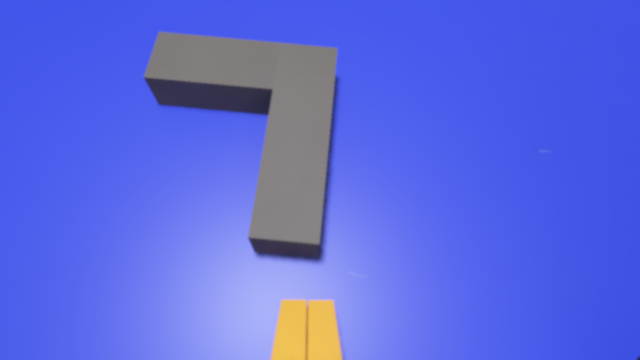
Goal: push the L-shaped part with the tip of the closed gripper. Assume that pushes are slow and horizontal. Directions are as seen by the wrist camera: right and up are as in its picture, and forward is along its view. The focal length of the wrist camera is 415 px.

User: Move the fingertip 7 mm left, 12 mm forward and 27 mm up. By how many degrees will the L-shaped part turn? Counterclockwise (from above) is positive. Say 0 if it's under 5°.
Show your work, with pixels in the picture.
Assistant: The push goes from (307, 311) to (289, 221).
In the picture, it goes mostly up.
The center of mass is at (266, 116). Projected to the push's height, it's at (267, 120).
The push's line passes through the center of mass.
Pushing up, through the center of mass, slides it with almost no turn.
Answer: 0

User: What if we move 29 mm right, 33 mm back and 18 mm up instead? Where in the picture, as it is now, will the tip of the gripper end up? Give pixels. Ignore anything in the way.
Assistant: (424, 281)
